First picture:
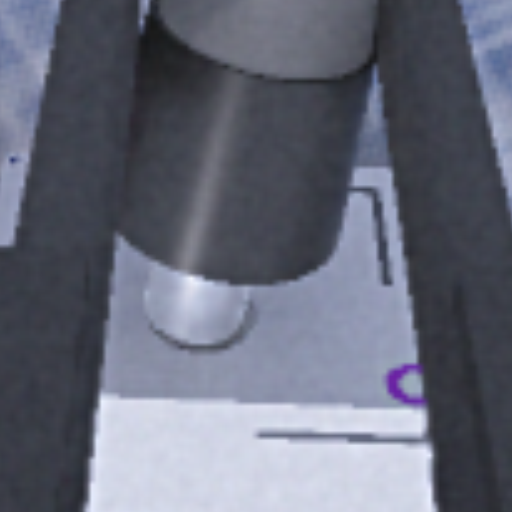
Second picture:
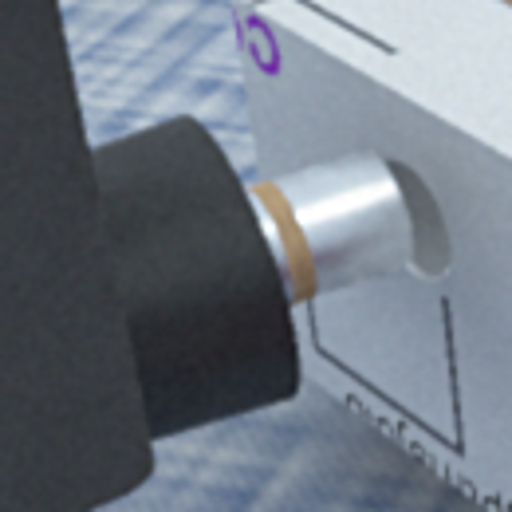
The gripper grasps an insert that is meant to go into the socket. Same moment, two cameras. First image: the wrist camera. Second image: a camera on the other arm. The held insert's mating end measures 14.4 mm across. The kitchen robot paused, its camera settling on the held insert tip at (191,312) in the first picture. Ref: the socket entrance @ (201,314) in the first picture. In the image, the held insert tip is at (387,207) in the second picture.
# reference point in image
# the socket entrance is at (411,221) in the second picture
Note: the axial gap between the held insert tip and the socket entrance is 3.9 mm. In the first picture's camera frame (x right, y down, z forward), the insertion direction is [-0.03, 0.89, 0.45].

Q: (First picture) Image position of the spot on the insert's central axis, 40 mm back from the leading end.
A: (251,76)
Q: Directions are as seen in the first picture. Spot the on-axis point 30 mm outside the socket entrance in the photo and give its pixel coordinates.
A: (209,147)
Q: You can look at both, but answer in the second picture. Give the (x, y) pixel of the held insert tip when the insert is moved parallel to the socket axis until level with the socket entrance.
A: (415,196)
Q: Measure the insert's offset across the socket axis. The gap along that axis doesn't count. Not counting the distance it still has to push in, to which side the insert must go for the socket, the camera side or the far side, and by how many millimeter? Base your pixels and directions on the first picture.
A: To the far side, 4 mm.
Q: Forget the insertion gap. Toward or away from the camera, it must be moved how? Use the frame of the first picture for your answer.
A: Away from the camera
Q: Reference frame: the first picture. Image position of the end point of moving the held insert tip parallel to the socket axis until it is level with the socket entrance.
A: (190,333)
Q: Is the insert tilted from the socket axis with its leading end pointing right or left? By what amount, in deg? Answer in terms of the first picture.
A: Left, 10 deg
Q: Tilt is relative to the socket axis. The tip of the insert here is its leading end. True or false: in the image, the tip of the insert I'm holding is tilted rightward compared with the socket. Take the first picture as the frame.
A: False
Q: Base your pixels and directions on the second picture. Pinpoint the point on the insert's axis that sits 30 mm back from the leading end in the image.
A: (140,291)
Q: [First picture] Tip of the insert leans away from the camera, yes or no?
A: No
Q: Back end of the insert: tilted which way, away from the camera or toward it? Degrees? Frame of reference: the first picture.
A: Away from the camera, 3°
